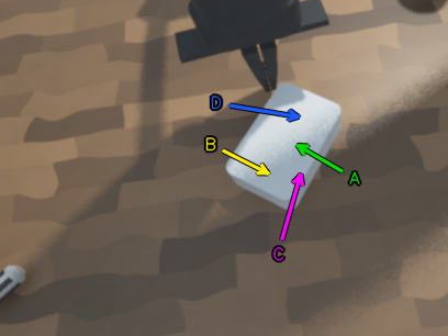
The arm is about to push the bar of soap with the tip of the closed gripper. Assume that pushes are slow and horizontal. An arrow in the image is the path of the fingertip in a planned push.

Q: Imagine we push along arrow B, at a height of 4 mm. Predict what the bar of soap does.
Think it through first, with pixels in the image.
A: The push goes from (223, 150) to (267, 173).
In the image, it goes mostly right.
The center of mass is at (287, 144). Projected to the push's height, it's at (288, 148).
The push's line passes below the center of mass.
Pushing right, below the center of mass, turns it counterclockwise.
Answer: It slides, and turns counterclockwise by about 30° (seen from above).
